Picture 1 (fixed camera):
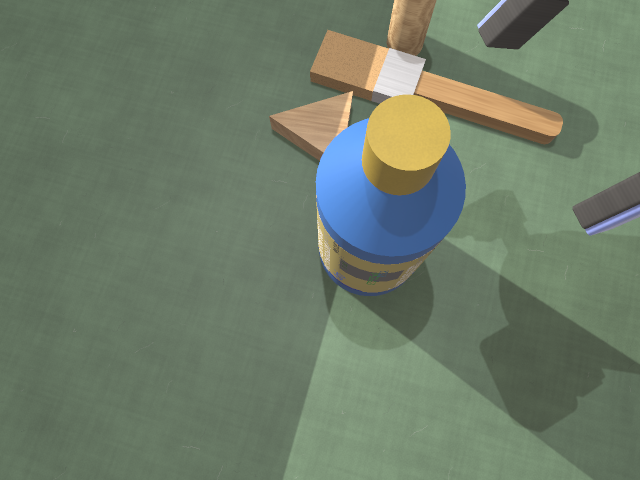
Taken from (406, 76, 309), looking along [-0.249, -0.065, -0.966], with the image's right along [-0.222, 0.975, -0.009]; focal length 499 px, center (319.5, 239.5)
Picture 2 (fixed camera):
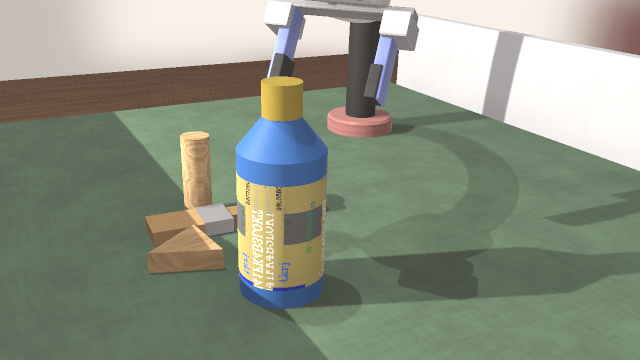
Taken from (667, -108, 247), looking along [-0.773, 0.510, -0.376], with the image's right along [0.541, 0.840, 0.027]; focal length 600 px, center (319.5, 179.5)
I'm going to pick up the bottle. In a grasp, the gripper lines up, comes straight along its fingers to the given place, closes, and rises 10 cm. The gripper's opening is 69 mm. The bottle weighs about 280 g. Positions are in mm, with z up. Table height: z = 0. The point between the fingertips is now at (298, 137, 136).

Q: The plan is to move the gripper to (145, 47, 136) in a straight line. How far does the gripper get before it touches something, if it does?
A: All the way
